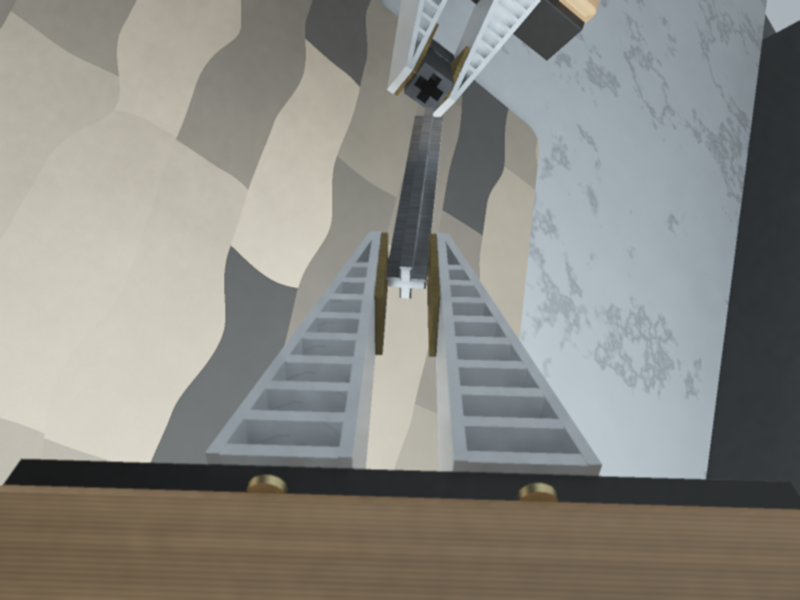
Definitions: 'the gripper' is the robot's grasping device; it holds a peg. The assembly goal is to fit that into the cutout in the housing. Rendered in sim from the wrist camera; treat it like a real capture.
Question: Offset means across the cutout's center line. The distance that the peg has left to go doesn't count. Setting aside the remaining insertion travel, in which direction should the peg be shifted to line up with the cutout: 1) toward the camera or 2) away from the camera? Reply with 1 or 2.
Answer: 1
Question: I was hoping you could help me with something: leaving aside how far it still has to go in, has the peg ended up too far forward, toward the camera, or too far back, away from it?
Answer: back
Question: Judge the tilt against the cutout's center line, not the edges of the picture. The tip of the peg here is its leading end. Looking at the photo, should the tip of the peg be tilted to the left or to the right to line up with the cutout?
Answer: To the left.
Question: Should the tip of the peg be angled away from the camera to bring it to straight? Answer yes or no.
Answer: yes
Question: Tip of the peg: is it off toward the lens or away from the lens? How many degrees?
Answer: Toward the lens, 7°
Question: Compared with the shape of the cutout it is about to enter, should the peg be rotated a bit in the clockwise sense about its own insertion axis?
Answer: Yes
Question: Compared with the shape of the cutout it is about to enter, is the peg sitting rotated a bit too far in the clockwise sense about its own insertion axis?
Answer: No
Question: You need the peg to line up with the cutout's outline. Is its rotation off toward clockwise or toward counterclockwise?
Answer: It's off toward counterclockwise.
